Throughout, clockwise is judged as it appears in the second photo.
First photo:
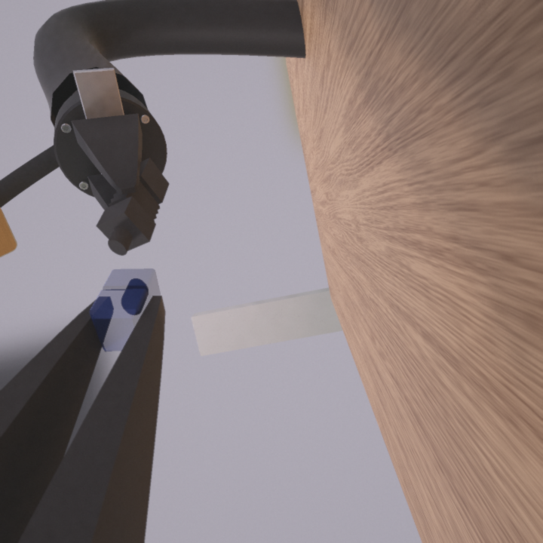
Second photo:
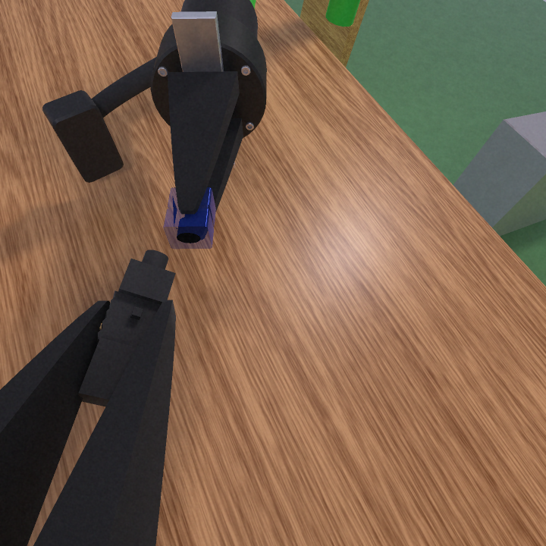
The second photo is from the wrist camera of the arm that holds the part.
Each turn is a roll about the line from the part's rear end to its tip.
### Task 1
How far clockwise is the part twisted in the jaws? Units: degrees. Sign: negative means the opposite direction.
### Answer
25
